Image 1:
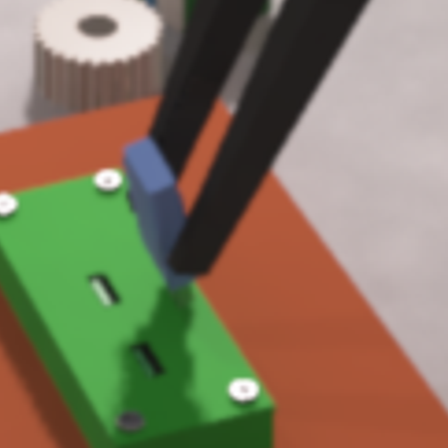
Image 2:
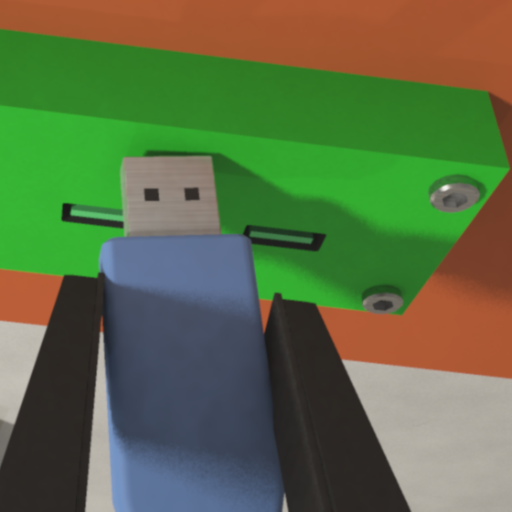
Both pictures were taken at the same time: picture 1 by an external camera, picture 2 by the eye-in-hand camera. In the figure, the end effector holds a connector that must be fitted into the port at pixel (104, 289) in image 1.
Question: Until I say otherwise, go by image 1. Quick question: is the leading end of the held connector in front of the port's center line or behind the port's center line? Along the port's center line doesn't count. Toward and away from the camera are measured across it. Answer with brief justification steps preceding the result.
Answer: Image 1: tip at (177, 287), port at (104, 289)
Image 2: tip at (165, 162), port at (102, 216)
Let g be the gap along the axis, d the offset away from image 1's camera, and s the offset to the right in image 1
s ≈ 17.6 mm
In image 1 it looks 0.5 mm out along the axis: 0.77 g + 0.64 d - 0.01 s = 0.5
In image 2 it looks 7.6 mm across the axis (right is positive): -0.92 d + 0.4 s = 7.6
Solving: g = 1.4 mm, d = -0.6 mm
Answer: in front

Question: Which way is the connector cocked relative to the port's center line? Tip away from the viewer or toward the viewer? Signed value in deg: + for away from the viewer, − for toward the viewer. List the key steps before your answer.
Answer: If it were straight, the connector would be seen about 50° from end-on
It's seen about 37° from end-on
Its rear end leans 50 - 37 = 13° toward the viewer, so its tip points away from the viewer
Answer: 13

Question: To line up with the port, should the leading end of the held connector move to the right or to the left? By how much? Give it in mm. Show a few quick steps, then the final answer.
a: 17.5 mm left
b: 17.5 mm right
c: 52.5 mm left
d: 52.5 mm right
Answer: Tip at (177, 287), port at (104, 289)
Gap along the axis ≈ 1.5 mm
Pushed straight in, it lands at (177, 292)
Its miss has a component of 72.3 px to the right
Scale that way ≈ 4.12 px/mm
Offset = 72.3 / 4.12 = 17.5 mm
Answer: a

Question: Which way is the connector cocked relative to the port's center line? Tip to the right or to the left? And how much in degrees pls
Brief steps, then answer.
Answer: Tip at (177, 287)
30 mm back along its center line: (159, 212)
If it were straight, that would be at (179, 190)
The difference has a component of 19.4 px to the left
At about 4.25 px/mm, that's 19.4 / 4.25 = 4.6 mm
Its rear end leans asin(4.6 / 30) = 9° that way, so its tip points to the right
Answer: 9° right

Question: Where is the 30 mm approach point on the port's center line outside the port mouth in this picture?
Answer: (105, 192)

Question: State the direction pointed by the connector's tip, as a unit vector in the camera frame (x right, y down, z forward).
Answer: [0.18, 0.67, 0.72]

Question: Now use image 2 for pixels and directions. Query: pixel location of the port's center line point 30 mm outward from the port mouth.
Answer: (81, 405)

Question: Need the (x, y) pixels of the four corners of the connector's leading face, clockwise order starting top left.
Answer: (122, 155), (212, 154), (206, 169), (119, 170)

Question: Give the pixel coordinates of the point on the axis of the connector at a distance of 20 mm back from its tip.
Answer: (179, 306)

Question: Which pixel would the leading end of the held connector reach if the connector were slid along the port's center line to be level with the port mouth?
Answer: (166, 154)

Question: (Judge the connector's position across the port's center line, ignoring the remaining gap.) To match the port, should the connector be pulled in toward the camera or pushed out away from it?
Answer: Pushed out

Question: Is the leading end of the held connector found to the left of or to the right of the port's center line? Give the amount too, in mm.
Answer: 8.3 mm right
